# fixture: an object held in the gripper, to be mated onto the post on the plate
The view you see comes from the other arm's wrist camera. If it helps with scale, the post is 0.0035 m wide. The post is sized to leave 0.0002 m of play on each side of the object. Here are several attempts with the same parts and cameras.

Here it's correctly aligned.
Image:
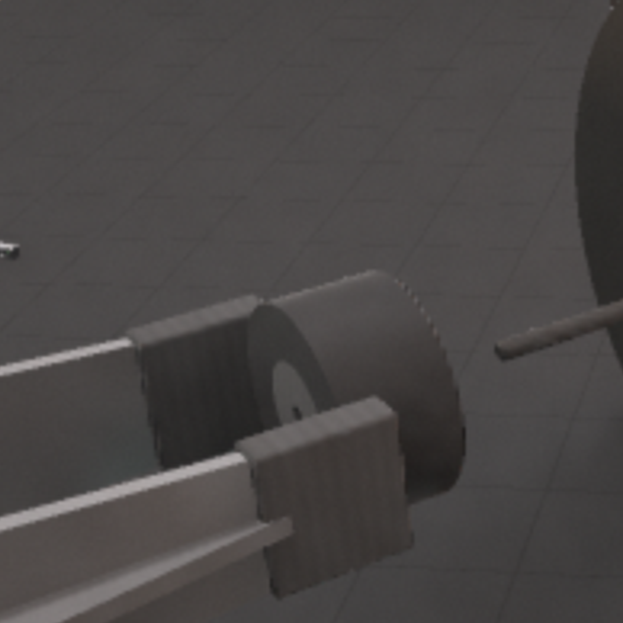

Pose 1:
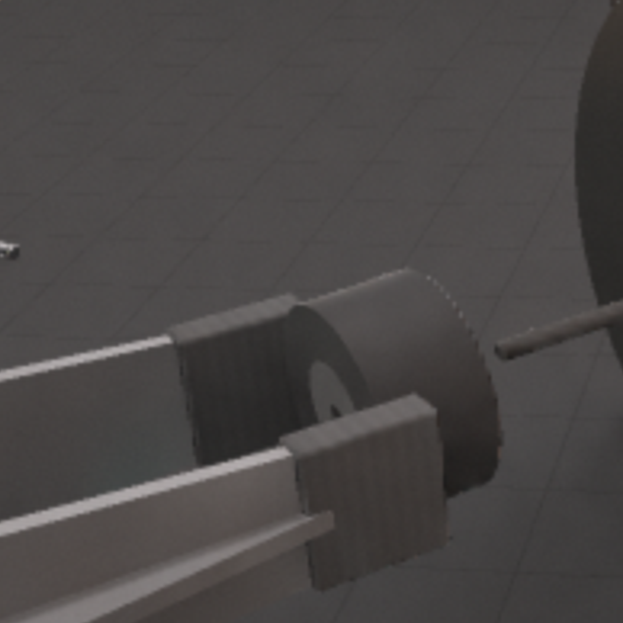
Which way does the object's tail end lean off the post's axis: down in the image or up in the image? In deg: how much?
2° down
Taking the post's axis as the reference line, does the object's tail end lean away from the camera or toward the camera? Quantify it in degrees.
1° away
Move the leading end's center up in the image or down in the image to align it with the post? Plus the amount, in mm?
1.0 mm up
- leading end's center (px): (444, 376)
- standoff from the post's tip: 9.8 mm

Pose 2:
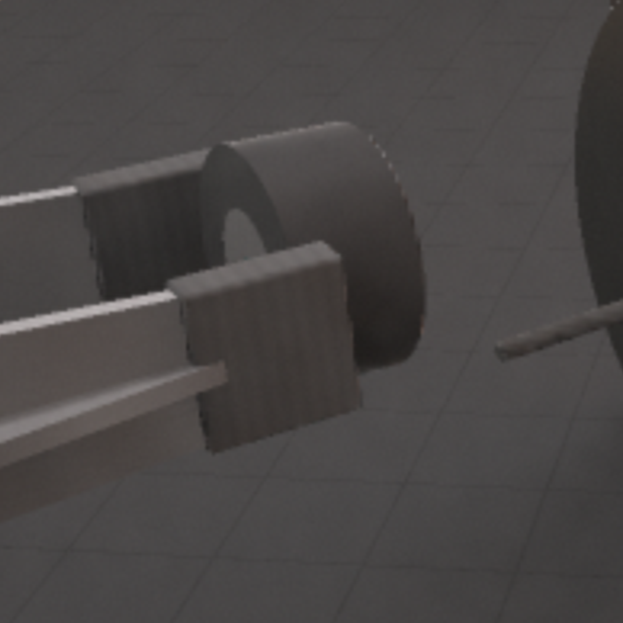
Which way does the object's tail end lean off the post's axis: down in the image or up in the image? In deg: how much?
3° up
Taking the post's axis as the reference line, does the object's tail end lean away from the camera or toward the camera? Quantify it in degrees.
1° toward
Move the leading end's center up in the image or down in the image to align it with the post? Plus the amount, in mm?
21.7 mm down
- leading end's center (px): (370, 243)
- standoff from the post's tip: 20.3 mm
